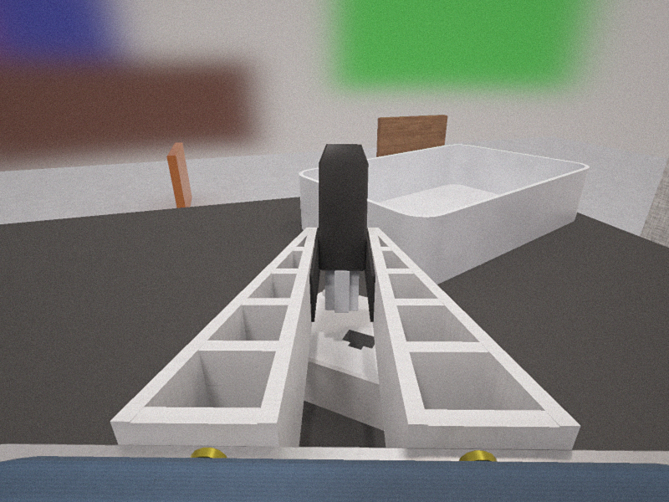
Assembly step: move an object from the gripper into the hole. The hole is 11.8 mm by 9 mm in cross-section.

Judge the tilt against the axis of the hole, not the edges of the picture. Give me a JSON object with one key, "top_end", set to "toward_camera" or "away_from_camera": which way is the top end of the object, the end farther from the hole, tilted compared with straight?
{"top_end": "away_from_camera"}

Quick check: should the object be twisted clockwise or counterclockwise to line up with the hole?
clockwise

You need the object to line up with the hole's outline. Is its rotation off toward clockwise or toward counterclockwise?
It's off toward counterclockwise.

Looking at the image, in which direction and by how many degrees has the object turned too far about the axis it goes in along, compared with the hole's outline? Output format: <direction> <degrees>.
counterclockwise 24

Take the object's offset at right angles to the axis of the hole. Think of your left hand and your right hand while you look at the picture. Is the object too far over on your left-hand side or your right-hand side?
It's too far over on the left-hand side.

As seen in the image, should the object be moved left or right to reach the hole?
Right

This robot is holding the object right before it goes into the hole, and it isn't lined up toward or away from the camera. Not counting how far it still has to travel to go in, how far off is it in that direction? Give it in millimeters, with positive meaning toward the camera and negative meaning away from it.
-2.1 mm

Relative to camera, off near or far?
Far

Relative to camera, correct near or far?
Near
